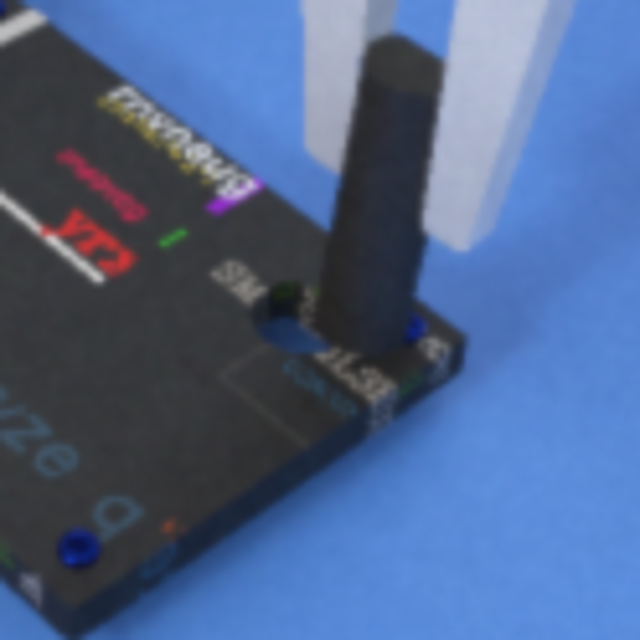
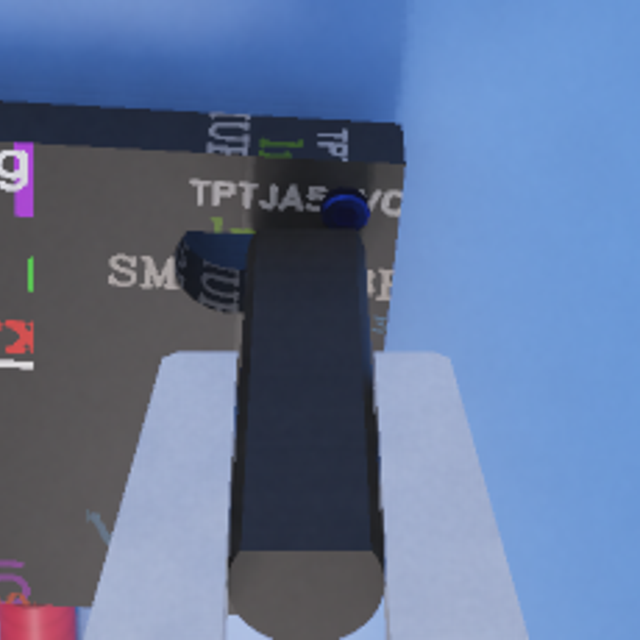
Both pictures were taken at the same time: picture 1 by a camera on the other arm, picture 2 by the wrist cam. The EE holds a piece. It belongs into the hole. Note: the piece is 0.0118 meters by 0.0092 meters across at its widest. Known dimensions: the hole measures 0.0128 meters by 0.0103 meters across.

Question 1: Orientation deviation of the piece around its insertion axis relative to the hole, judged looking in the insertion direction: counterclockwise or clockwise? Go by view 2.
counterclockwise
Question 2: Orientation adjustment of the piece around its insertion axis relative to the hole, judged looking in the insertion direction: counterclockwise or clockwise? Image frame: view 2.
clockwise
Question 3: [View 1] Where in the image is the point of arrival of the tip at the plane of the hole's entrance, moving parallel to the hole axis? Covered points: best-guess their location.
[358, 335]
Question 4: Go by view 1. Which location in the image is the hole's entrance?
[302, 316]
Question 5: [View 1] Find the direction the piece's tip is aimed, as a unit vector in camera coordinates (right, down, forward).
[-0.15, 0.78, 0.61]
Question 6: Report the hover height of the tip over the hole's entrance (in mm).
2.1
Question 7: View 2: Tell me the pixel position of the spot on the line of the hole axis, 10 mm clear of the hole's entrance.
[232, 336]
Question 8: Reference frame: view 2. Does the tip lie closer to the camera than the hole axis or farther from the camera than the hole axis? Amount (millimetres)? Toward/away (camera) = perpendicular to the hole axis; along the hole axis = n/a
2.8 mm closer
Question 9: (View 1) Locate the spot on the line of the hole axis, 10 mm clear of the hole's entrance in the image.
[309, 259]
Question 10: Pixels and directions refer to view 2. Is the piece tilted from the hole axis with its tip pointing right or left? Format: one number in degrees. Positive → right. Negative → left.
0
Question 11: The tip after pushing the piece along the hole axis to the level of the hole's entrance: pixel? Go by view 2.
[306, 244]
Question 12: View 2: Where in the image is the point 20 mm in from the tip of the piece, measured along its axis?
[306, 399]
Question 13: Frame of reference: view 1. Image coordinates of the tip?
[360, 323]
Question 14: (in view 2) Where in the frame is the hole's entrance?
[237, 264]
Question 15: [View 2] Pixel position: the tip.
[306, 258]
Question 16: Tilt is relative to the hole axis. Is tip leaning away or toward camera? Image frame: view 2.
away
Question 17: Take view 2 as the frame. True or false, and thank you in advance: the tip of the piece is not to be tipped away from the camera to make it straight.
True
